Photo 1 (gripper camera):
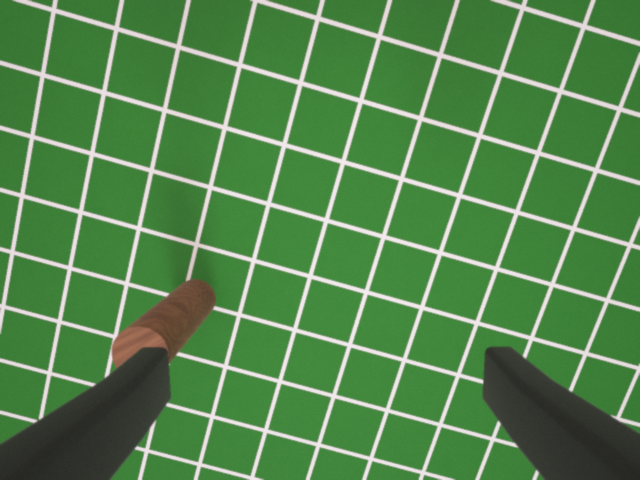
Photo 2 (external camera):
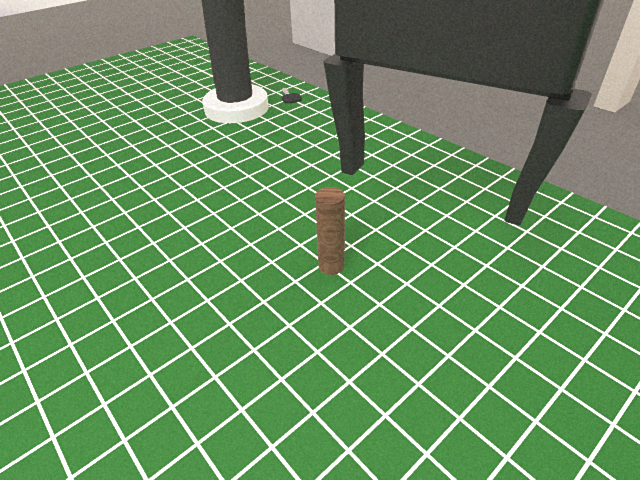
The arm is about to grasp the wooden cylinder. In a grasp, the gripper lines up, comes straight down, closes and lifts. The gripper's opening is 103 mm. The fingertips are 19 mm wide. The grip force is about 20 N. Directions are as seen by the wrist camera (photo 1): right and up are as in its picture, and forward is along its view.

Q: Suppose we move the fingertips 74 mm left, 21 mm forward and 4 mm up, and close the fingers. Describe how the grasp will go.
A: The fingers miss it, and close on air.
